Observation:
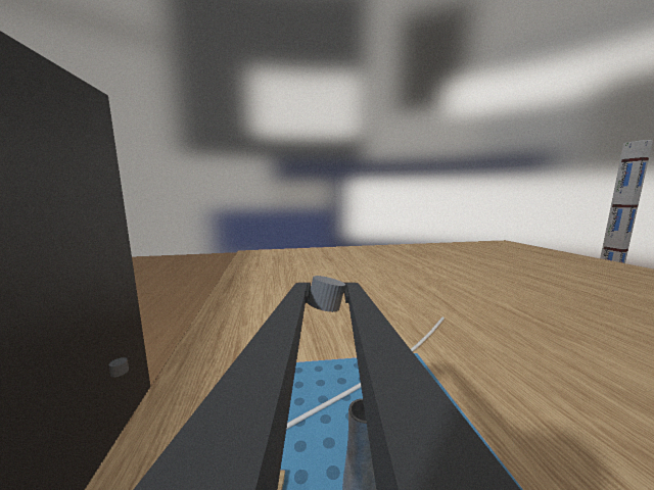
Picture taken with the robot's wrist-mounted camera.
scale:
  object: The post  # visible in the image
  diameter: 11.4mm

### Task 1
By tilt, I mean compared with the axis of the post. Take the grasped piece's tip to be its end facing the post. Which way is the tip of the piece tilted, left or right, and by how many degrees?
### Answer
Left, 13 degrees
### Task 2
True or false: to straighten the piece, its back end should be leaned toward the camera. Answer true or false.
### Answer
true
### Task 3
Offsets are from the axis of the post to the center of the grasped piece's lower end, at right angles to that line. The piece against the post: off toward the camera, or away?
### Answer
away
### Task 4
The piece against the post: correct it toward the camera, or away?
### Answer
toward the camera
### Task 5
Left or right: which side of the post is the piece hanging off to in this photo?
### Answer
left
